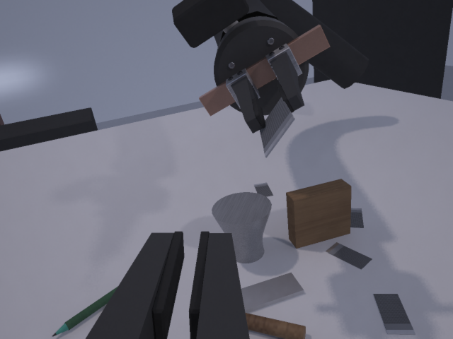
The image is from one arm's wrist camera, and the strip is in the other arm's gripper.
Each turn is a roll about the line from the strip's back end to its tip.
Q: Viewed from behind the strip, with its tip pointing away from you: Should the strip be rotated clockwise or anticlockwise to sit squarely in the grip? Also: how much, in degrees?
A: anticlockwise, 27°

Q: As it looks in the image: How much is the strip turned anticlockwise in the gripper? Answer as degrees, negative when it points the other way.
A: +27

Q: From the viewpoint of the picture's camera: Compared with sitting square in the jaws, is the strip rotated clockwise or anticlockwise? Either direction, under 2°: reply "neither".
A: anticlockwise

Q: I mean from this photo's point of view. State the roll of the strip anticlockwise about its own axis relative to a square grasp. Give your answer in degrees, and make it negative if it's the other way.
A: +27
